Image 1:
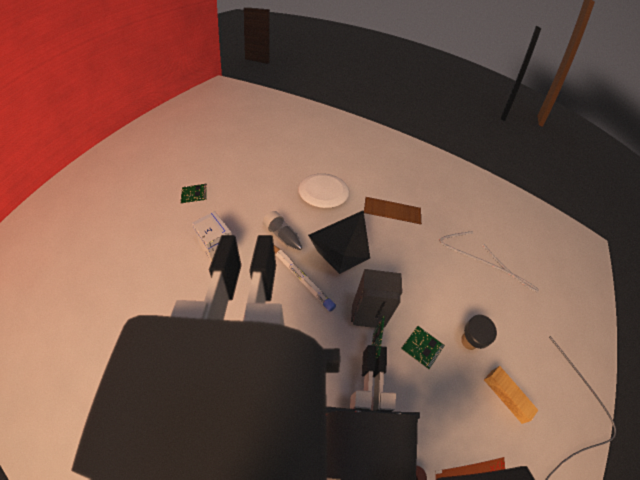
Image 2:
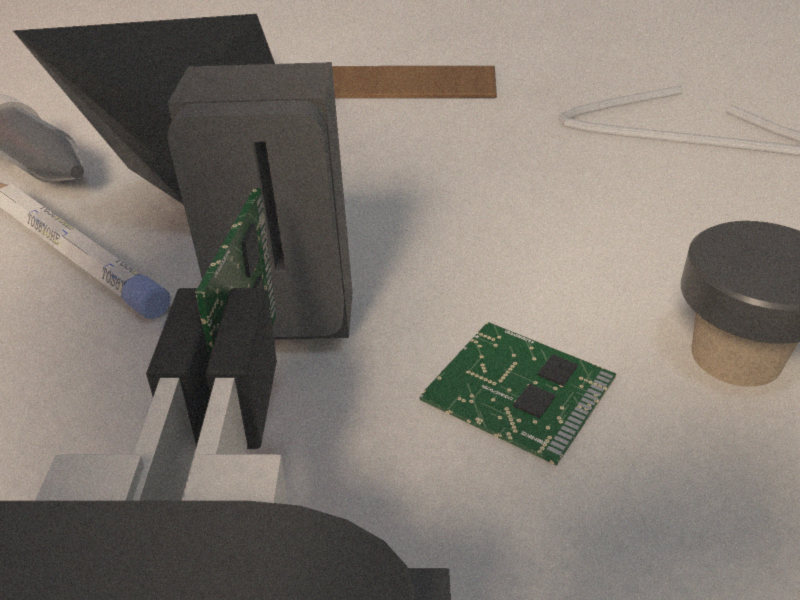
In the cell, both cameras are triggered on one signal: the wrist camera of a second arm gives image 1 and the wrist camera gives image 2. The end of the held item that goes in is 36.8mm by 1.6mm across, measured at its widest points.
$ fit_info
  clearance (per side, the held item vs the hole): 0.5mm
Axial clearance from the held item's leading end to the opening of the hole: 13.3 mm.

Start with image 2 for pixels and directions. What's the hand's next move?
Swing the held item's back end 7° right, pivoting on its leading end. Shift the held item 1.4 mm left and 4.1 mm towards the camera. Then push it straight in.
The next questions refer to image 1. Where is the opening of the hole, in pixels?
(380, 310)
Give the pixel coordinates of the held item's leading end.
(378, 324)
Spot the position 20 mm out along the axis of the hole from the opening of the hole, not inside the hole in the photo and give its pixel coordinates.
(379, 328)
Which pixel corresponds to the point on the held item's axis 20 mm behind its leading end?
(376, 342)
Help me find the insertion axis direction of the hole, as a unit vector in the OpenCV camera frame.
[0.11, -0.77, 0.63]
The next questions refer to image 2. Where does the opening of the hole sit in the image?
(270, 210)
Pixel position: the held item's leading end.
(266, 255)
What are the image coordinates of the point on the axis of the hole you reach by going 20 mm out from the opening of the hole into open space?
(259, 256)
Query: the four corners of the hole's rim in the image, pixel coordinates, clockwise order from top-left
(254, 142), (265, 142), (285, 271), (275, 271)
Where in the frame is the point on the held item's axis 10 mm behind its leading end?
(255, 278)
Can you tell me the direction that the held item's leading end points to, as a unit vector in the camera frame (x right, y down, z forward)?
[0.11, -0.59, 0.80]
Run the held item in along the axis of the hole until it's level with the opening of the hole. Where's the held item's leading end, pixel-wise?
(273, 225)
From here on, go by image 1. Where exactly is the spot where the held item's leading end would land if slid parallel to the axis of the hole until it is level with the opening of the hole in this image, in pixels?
(379, 312)
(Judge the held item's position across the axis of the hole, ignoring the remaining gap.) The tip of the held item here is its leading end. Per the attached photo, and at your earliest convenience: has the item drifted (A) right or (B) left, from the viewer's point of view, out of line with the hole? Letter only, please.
B
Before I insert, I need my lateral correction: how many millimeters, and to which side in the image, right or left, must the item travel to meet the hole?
1.0 mm, right
